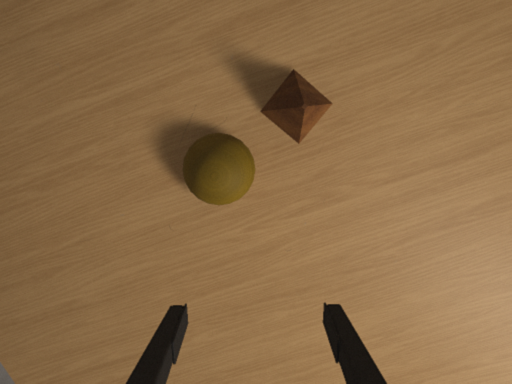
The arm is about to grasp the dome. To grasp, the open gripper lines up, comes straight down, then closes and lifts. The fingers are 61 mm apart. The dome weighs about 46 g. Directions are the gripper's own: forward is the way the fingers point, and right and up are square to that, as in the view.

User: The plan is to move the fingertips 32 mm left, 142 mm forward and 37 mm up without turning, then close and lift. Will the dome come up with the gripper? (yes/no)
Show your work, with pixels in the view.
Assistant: Open fingertips: [182, 173] and [252, 172]
Their height above the table: 20 mm
Way in: clear.
The fingers overlap it by 13 mm from their tips.
They meet a corner or a slope.
That's too steep for friction to hold.
Answer: no

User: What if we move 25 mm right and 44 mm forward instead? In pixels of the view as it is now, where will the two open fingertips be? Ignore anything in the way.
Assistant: [245, 266] and [349, 265]

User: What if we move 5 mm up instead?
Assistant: [187, 303] and [323, 302]

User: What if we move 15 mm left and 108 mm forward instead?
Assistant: [196, 227] and [274, 226]

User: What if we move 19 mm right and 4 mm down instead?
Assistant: [229, 321] and [363, 319]

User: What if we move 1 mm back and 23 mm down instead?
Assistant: [190, 358] and [321, 357]

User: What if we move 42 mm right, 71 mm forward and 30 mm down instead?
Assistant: [271, 286] and [359, 286]

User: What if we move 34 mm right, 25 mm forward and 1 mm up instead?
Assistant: [262, 280] and [377, 279]
